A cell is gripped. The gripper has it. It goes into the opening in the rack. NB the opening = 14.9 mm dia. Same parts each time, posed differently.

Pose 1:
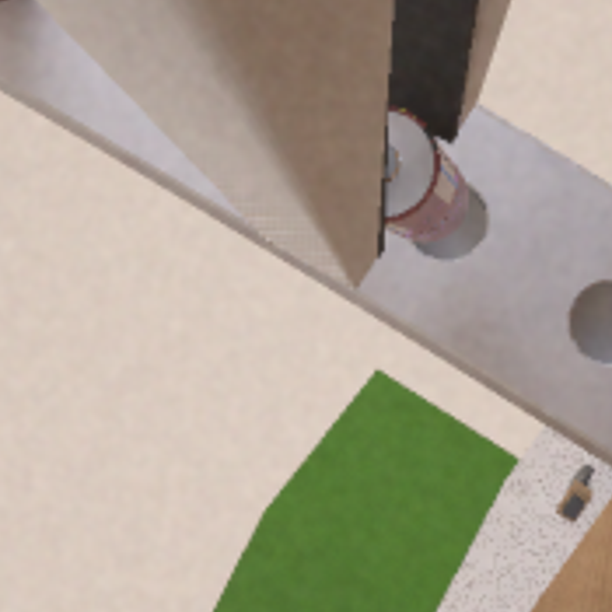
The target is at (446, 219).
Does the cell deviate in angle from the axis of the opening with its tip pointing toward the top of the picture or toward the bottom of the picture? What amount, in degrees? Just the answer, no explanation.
1° up
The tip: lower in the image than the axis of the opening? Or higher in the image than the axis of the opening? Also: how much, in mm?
1.3 mm higher
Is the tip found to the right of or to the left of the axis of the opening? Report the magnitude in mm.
1.9 mm left

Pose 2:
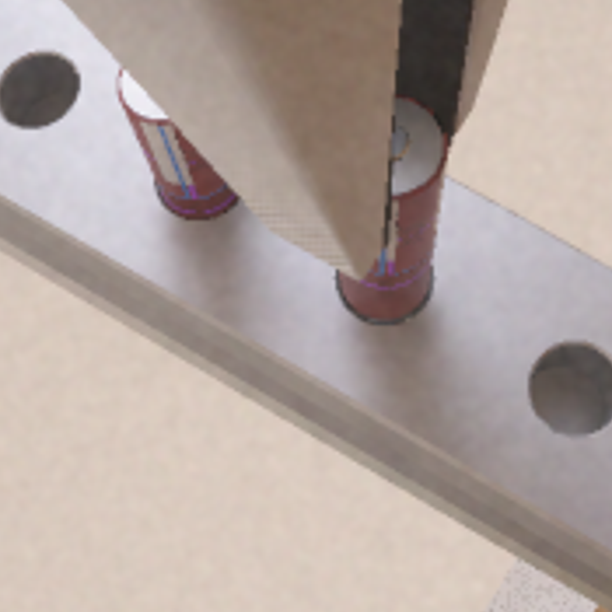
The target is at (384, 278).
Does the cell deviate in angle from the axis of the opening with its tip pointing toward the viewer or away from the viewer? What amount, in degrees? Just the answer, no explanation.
0°
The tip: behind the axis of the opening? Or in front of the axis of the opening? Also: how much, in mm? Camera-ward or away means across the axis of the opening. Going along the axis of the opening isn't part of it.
0.0 mm
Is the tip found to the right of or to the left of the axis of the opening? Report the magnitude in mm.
0.0 mm

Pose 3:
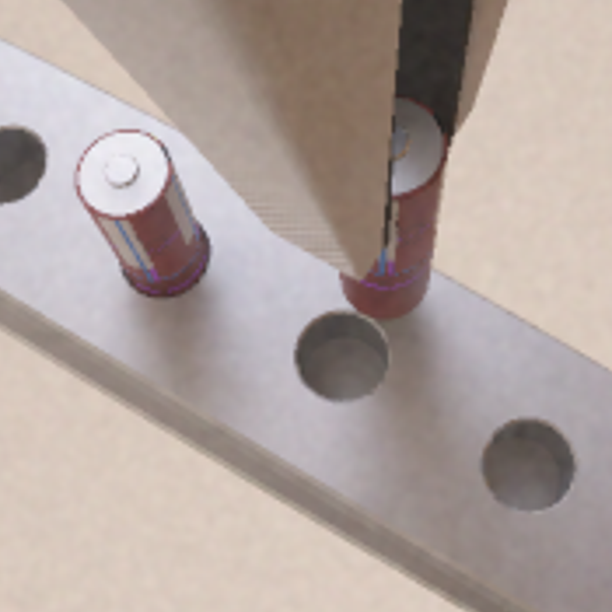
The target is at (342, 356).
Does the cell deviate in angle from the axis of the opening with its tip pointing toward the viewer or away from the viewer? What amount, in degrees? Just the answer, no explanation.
0°
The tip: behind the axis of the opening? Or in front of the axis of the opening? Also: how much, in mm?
10.8 mm behind
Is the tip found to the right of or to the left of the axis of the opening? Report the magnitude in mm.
7.2 mm right

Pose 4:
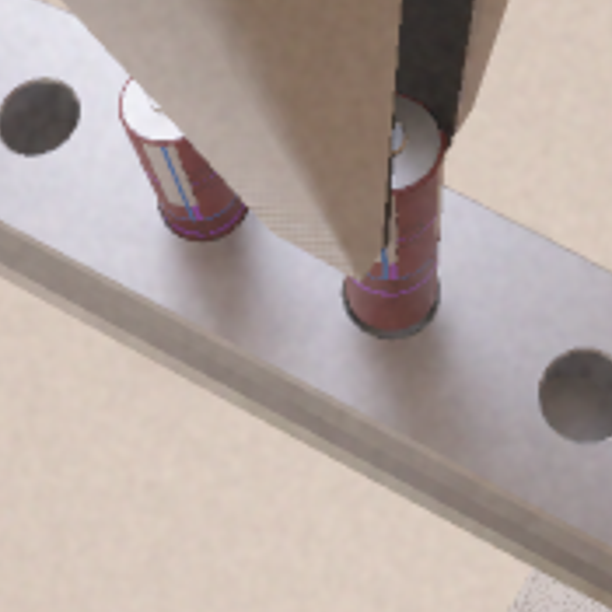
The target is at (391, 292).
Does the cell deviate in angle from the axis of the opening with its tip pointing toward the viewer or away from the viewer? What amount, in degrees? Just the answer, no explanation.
2° toward
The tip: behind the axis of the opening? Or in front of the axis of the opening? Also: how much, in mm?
0.2 mm behind
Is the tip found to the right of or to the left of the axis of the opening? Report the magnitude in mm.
0.0 mm

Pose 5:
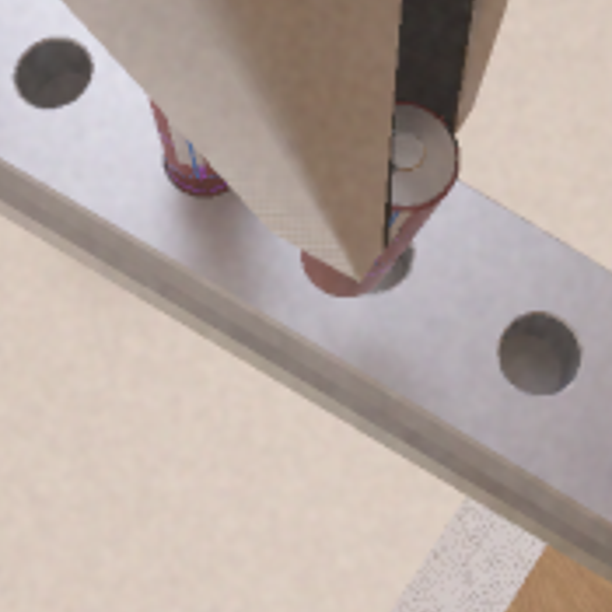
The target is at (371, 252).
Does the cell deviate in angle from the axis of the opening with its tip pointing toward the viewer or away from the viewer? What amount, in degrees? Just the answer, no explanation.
2° away
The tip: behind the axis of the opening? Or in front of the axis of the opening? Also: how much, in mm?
7.6 mm in front
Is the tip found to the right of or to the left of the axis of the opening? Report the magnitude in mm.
4.4 mm left

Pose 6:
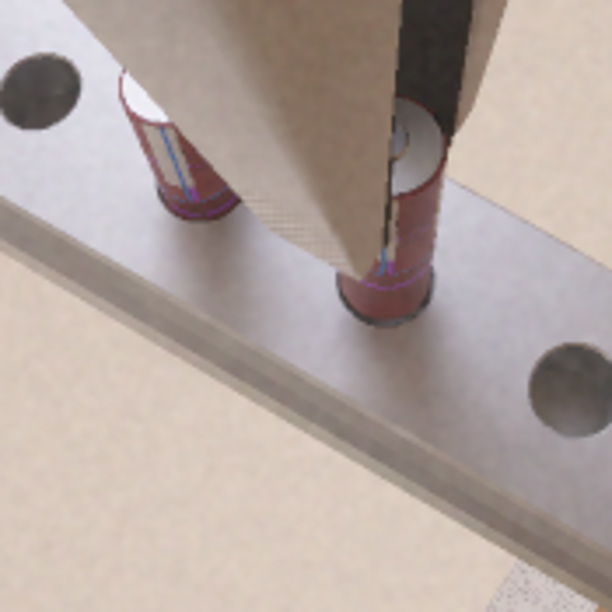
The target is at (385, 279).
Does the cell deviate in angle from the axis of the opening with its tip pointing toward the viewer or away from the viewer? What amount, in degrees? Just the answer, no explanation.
0°
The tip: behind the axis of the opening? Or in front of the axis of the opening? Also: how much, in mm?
0.1 mm behind
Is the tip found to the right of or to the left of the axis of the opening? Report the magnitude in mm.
0.1 mm left

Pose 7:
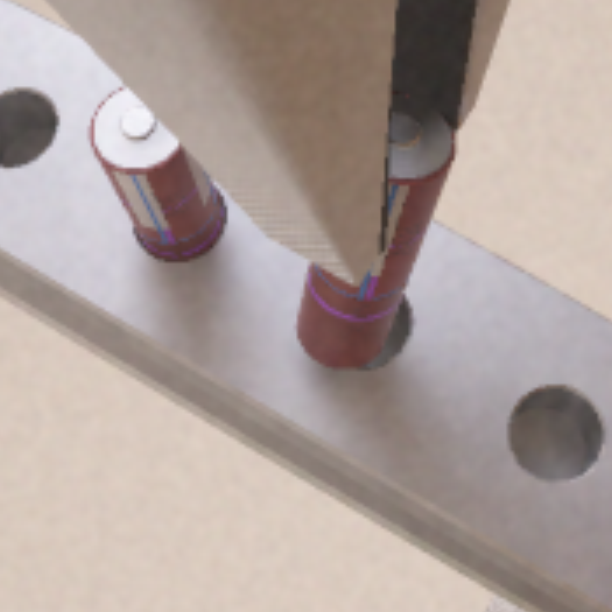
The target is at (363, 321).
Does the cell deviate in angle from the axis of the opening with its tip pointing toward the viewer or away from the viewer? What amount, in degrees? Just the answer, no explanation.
12° toward
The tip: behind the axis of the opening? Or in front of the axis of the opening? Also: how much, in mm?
1.7 mm in front
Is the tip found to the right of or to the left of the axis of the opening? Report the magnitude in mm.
3.6 mm left
